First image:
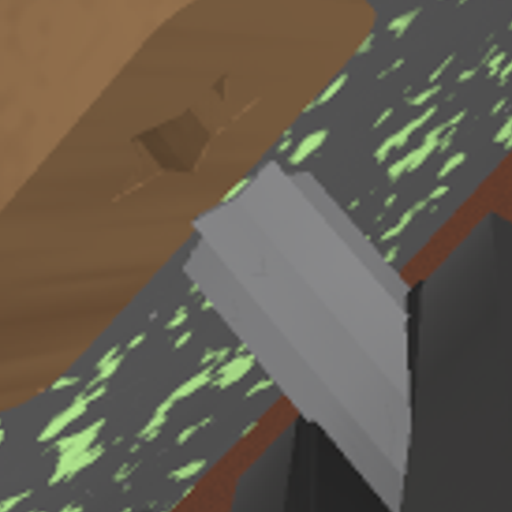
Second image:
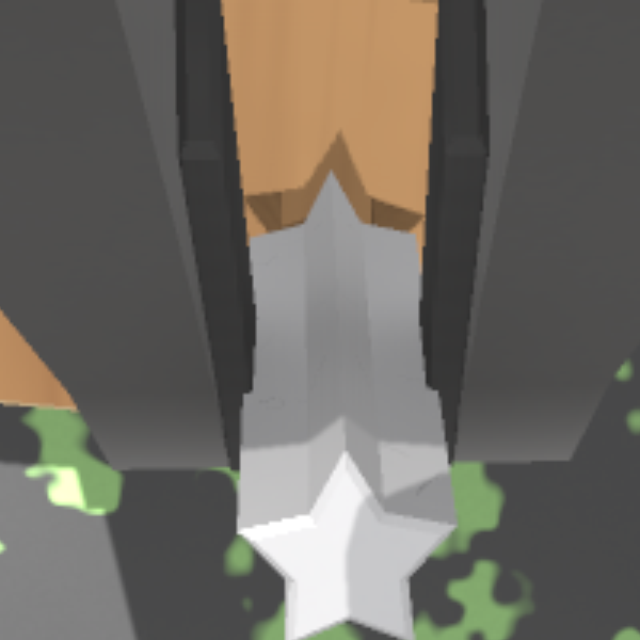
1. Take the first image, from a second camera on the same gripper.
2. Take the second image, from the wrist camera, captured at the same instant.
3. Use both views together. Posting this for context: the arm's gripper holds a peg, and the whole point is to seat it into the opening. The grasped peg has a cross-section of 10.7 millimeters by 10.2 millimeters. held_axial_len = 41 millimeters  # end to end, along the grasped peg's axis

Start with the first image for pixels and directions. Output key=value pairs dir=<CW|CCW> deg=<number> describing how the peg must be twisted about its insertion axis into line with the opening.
dir=CW deg=7
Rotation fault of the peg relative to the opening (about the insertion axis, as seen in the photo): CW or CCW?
CCW
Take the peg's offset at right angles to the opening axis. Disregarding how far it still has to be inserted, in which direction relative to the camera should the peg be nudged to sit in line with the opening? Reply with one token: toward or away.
away
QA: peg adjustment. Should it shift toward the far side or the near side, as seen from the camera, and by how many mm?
Far side, 0.6 mm
